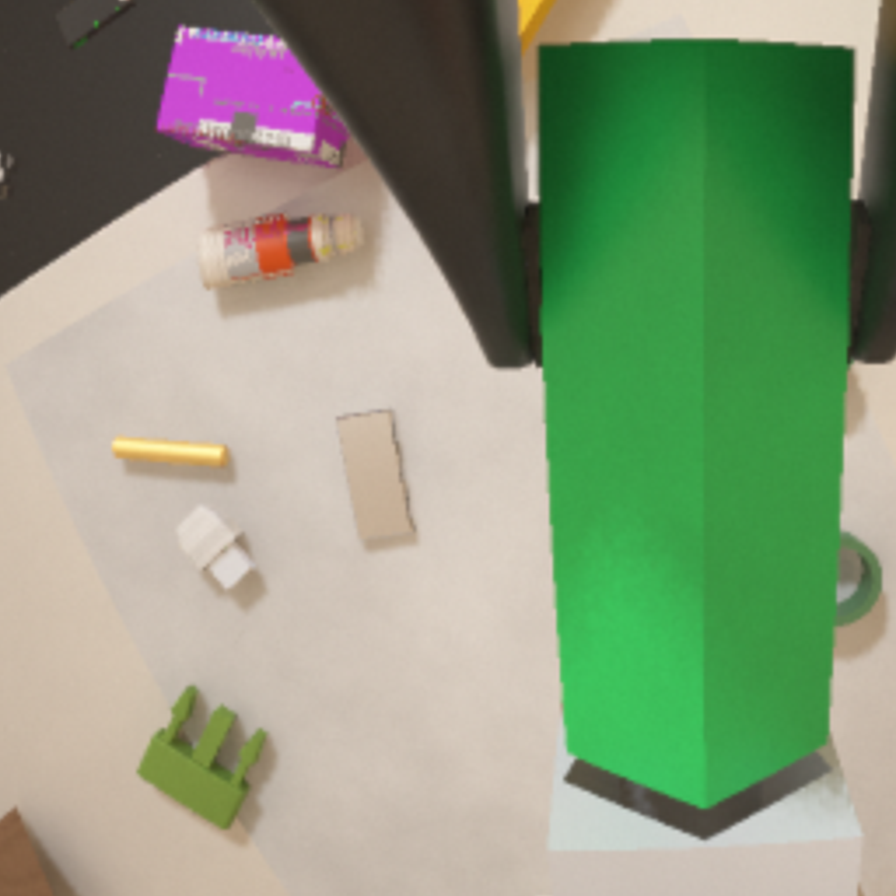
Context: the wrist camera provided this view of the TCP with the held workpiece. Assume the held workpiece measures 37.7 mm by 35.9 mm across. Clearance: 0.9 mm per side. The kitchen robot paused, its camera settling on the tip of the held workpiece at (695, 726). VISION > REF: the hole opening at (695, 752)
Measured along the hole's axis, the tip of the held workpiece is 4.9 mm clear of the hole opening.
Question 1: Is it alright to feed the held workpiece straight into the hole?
Yes. It's lined up and straight, so slide it straight in.
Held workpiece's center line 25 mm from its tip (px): (694, 578)
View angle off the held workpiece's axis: 55 deg
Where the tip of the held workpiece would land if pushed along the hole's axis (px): (695, 752)
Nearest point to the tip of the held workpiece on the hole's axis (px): (695, 726)
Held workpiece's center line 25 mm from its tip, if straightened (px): (694, 578)
